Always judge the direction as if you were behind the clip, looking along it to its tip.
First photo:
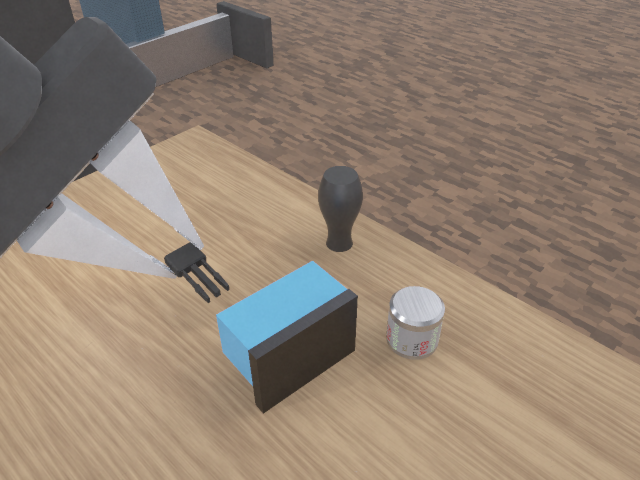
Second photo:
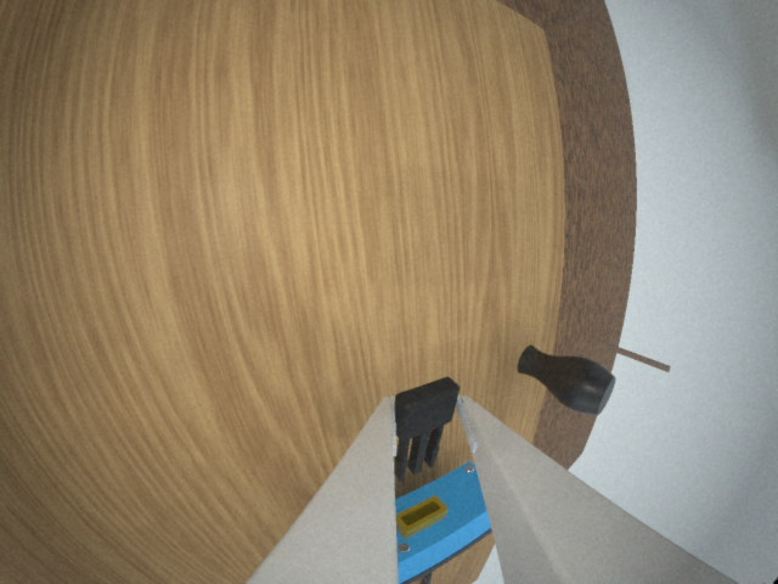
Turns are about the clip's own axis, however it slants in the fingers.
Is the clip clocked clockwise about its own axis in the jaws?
no

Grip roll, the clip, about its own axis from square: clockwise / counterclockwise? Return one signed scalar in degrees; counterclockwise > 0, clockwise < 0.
+28

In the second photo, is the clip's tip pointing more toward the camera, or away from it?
away
